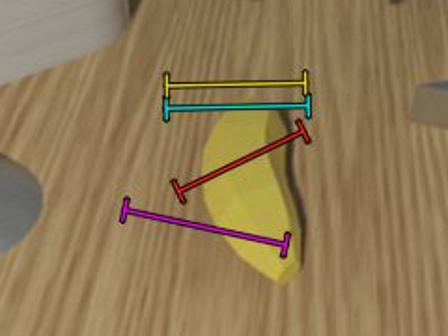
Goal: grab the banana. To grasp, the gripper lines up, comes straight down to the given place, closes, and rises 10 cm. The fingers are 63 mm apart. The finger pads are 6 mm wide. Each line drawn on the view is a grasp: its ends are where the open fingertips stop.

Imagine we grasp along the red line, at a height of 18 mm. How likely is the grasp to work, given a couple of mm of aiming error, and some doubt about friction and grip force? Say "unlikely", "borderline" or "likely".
unlikely
